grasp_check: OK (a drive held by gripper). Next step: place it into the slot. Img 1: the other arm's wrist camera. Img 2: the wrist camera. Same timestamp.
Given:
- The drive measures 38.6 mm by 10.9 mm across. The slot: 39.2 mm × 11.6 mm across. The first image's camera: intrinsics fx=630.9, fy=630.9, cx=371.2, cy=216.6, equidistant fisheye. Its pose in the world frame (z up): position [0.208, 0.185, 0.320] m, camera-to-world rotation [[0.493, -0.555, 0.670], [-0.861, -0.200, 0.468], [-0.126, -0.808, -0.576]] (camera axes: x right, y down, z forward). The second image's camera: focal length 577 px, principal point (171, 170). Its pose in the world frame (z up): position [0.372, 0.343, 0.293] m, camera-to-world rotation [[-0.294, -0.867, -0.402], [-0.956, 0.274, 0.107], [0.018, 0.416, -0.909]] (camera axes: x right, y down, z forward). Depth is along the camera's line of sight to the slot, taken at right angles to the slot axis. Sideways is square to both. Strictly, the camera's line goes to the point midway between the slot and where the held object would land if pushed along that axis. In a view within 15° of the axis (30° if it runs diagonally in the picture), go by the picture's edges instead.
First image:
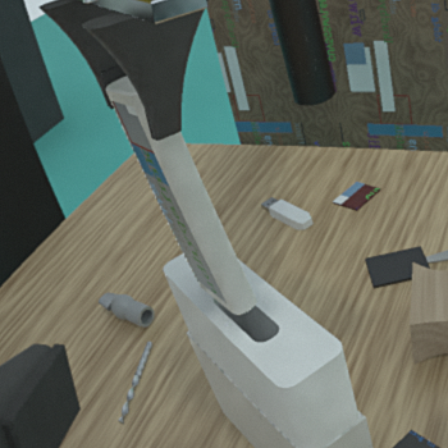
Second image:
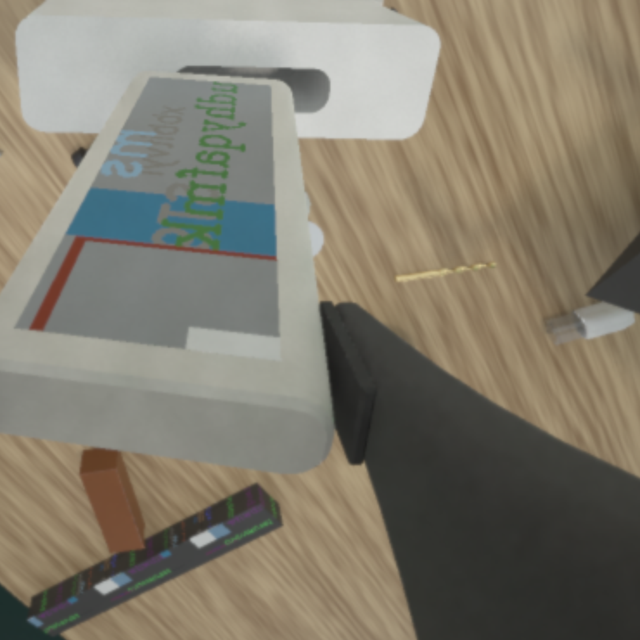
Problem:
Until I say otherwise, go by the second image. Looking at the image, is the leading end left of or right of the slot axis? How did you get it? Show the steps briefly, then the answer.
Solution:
Leading end at (210, 96), slot at (251, 90)
Gap along the axis ≈ 4.3 mm
Pushed straight in, it lands at (208, 90)
Its miss has a component of 40.0 px left
Scale that way ≈ 4.09 px/mm
Offset = 40.0 / 4.09 = 9.8 mm
=> left
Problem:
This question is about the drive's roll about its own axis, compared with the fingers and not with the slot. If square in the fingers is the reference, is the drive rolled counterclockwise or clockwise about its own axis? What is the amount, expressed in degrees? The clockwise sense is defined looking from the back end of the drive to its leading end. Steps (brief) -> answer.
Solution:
Across its leading end, its midline runs from (134, 90) to (288, 101)
Square in the fingers, that would run from (134, 90) to (288, 101)
So it's rolled about 0°
=> 0 degrees
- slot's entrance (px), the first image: (244, 313)
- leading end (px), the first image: (227, 293)
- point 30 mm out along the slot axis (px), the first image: (224, 254)
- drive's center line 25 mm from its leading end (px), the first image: (202, 243)
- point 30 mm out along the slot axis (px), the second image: (272, 133)
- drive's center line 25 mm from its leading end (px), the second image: (200, 139)
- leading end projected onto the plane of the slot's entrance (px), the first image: (230, 301)
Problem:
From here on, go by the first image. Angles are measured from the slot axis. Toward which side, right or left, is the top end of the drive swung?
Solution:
left
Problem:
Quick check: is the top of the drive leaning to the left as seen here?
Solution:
Yes.
